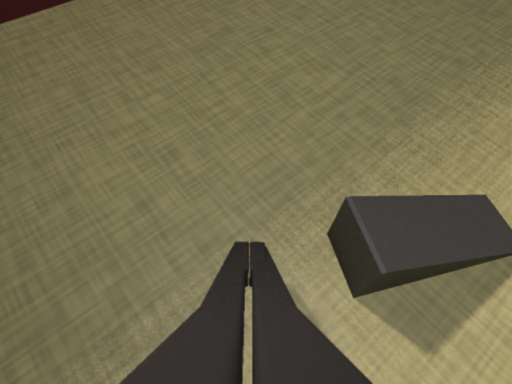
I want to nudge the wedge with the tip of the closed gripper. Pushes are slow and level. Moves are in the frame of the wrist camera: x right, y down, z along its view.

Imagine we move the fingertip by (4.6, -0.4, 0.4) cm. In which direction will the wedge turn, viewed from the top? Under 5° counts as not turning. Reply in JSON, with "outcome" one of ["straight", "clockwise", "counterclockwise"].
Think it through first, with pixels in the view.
The push goes from (249, 249) to (362, 238).
In the view, it goes mostly right.
The center of mass is at (412, 238). Projected to the push's height, it's at (416, 234).
The push's line passes through the center of mass.
Pushing right, through the center of mass, slides it with almost no turn.
Answer: {"outcome": "straight"}

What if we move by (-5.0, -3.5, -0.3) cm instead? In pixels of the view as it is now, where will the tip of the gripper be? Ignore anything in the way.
(120, 161)
